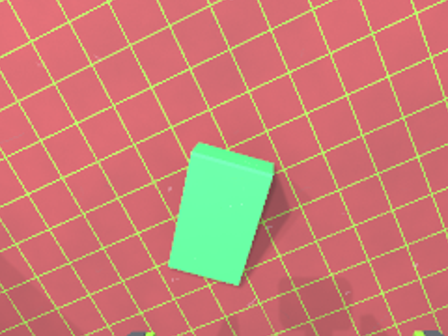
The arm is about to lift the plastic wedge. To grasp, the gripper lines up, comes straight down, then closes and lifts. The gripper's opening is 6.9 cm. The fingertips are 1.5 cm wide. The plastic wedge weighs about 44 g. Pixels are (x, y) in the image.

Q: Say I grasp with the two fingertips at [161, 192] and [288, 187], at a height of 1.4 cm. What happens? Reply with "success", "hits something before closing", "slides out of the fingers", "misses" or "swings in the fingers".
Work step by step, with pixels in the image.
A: Way in: clear.
The fingers overlap it by 1.1 cm from their tips.
Width at the pads: 4.9 cm
Once gripped, the pads press on it about 15° from head-on.
Weight: about 44 g
Center of mass: [222, 204], 1.1 cm horizontally from the middle of where it's gripped
The pads can hold that.
Answer: success
